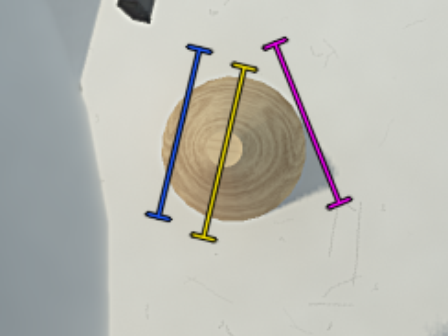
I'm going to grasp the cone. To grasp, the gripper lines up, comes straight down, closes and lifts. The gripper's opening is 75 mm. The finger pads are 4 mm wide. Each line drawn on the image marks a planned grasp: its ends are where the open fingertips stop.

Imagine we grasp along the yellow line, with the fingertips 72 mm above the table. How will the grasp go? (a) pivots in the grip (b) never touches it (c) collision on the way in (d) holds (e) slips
d
